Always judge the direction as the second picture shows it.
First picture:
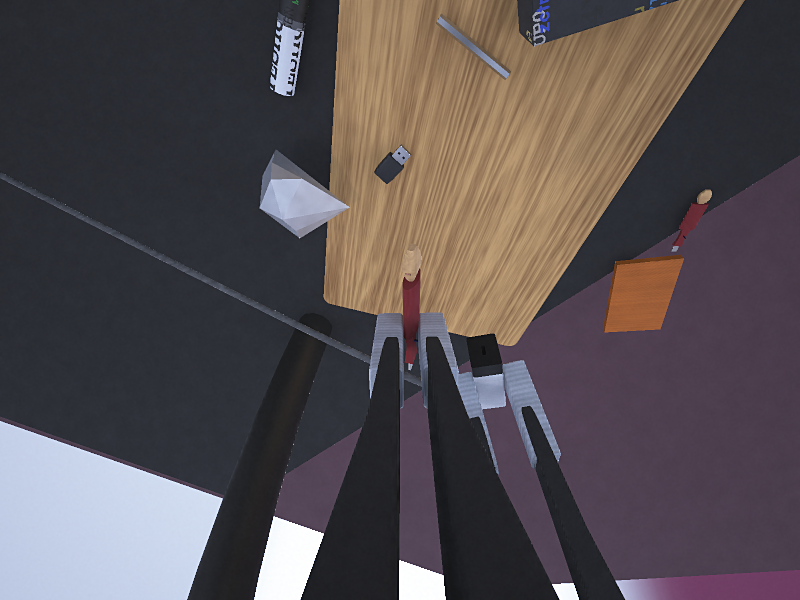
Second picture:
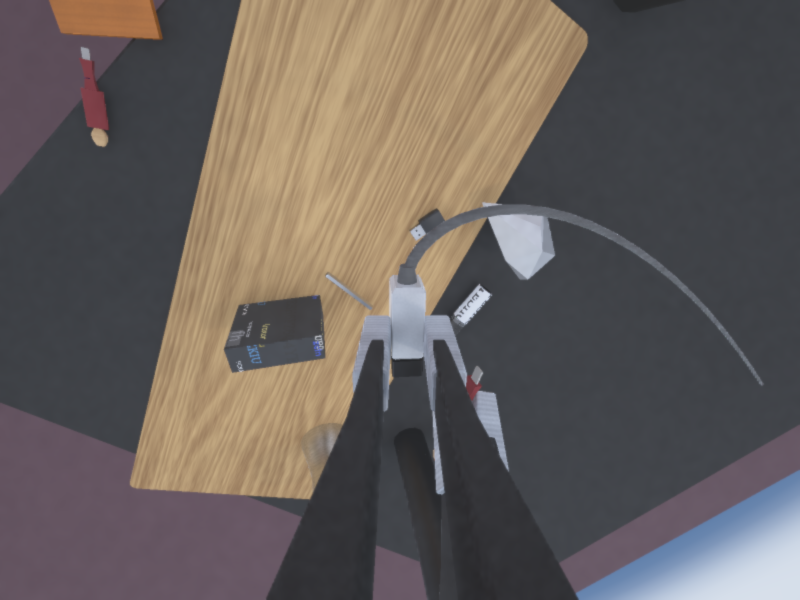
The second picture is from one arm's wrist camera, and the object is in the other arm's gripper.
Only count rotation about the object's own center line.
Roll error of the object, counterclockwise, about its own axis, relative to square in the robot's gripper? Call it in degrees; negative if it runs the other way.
17
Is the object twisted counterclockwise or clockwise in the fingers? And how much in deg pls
17° counterclockwise
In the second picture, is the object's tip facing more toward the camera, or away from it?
Toward
